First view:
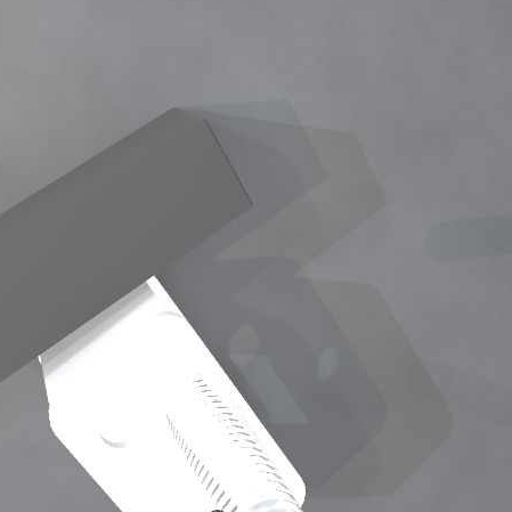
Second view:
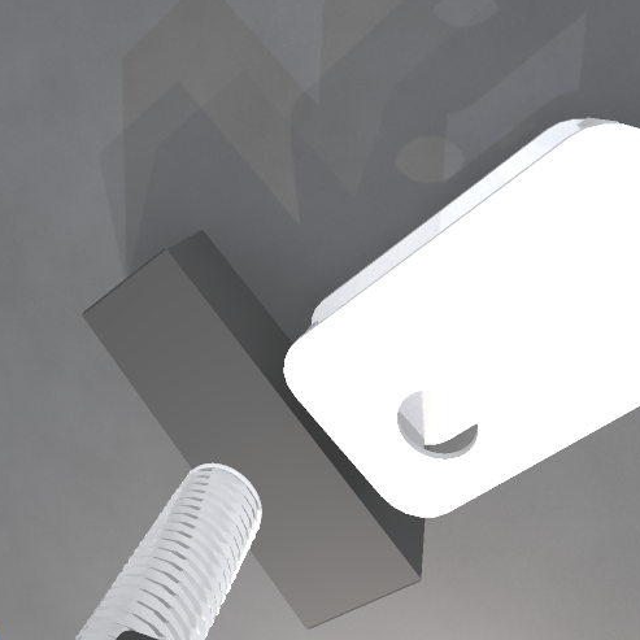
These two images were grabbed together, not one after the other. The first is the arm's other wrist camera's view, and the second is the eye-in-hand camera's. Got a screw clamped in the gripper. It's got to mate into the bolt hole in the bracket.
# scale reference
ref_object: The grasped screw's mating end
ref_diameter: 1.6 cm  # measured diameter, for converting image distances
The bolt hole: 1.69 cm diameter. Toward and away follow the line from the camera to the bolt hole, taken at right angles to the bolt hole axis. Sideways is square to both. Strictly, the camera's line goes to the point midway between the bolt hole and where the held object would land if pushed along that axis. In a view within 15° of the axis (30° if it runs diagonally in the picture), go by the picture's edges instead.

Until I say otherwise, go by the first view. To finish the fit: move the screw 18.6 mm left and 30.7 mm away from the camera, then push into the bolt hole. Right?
Not yet. Swing the screw's rear end 3 degrees right and 5 degrees away from the camera, pivoting on its tip. Then make that move, and slide it straight in.
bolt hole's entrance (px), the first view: (125, 422)
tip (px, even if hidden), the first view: (197, 405)
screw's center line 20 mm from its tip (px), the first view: (221, 453)
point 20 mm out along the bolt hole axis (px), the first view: (140, 461)
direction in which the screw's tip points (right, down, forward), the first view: [-0.30, -0.04, 0.95]
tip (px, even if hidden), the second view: (223, 499)
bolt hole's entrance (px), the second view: (436, 424)
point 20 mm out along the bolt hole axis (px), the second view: (434, 460)
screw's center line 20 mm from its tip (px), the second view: (187, 561)
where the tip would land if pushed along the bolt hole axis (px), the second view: (279, 400)
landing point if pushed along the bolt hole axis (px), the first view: (143, 311)
